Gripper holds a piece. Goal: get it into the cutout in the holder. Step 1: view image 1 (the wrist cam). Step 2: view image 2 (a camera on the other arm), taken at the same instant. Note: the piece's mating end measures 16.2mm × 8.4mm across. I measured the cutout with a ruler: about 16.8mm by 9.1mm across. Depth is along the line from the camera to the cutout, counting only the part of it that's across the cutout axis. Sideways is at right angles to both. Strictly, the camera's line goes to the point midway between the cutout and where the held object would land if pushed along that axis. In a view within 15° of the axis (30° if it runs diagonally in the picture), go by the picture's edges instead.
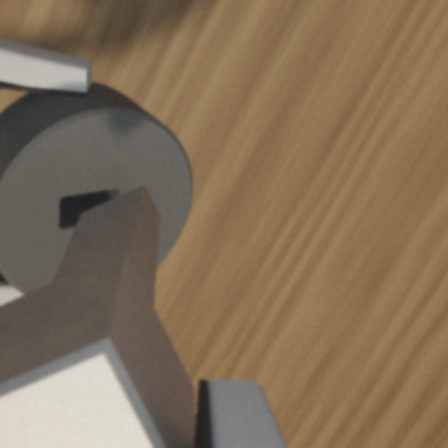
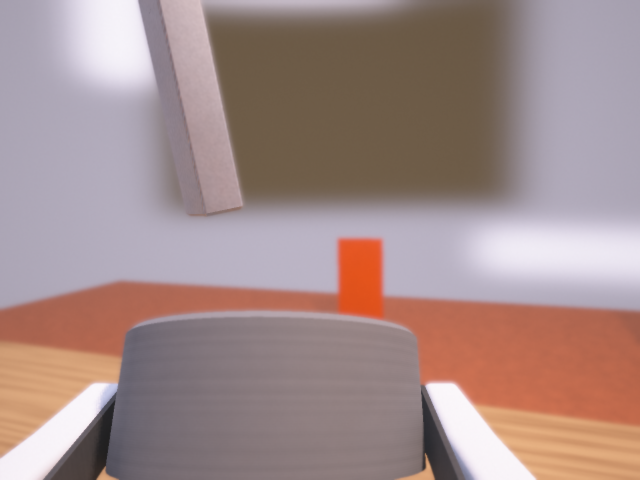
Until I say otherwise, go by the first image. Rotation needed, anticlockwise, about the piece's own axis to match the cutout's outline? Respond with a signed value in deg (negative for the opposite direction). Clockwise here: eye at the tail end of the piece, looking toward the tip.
-27
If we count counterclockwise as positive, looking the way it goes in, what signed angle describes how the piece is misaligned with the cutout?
27°
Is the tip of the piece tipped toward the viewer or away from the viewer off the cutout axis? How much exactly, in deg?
Away, 27°
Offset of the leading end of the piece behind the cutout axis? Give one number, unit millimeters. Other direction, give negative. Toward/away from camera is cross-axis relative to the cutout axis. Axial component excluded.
-11.7
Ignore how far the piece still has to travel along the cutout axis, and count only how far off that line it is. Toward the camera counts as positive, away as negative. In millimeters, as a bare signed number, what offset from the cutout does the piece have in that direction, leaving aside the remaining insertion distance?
11.7
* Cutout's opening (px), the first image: [90, 208]
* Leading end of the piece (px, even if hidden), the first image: [120, 214]
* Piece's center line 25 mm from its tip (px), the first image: [111, 254]
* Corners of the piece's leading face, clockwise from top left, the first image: [84, 214], [143, 187], [156, 215], [97, 241]
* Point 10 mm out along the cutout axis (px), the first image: [106, 226]
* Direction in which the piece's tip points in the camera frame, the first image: [0.01, -0.20, 0.98]
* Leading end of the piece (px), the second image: [213, 213]
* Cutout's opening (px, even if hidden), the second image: [265, 335]
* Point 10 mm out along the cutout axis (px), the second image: [267, 287]
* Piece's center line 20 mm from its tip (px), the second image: [193, 119]
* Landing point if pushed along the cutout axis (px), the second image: [203, 332]
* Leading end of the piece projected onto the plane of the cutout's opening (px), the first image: [78, 169]
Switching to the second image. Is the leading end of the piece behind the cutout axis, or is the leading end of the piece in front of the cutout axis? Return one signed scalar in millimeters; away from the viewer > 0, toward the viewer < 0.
-1.6
